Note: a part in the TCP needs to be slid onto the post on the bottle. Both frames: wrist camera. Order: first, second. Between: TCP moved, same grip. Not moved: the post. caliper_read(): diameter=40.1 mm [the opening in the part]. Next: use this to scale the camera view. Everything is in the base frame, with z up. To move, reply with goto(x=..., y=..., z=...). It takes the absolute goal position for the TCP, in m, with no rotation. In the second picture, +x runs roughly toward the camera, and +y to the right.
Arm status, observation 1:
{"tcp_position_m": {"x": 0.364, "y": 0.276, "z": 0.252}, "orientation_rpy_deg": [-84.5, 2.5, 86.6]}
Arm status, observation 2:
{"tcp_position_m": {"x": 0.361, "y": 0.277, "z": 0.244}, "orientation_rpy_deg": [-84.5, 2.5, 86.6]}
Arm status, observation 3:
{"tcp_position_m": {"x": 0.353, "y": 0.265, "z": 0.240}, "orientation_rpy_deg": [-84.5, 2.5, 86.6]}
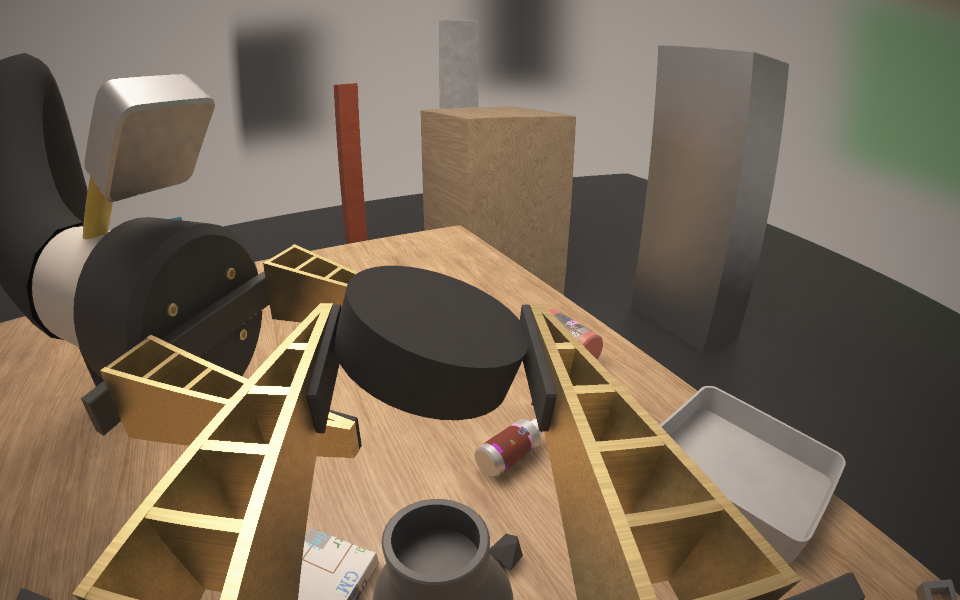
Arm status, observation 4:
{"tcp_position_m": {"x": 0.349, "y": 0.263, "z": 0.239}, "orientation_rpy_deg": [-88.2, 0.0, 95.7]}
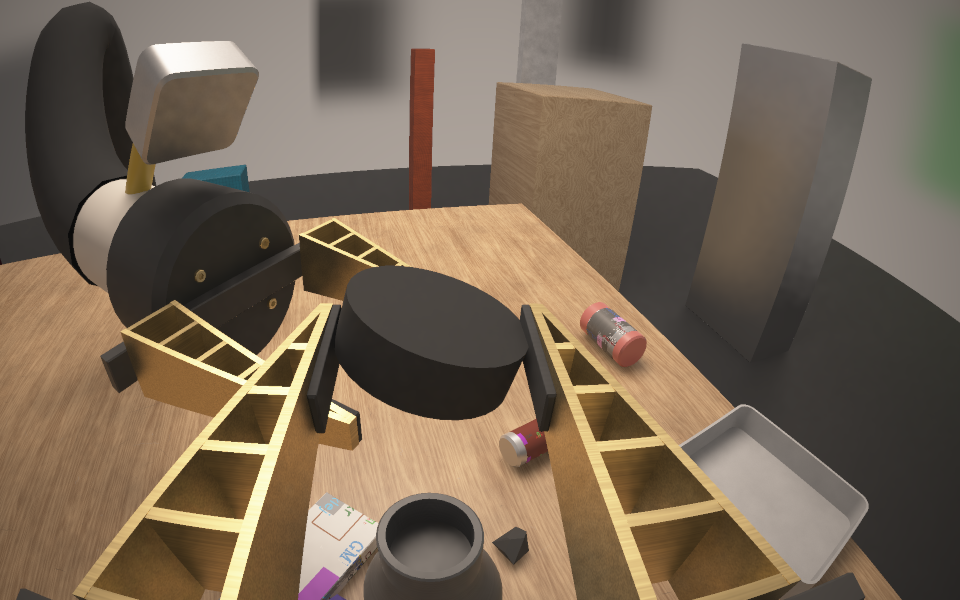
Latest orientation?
[-88.2, 0.0, 95.7]
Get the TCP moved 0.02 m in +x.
goto(x=0.369, y=0.263, z=0.239)
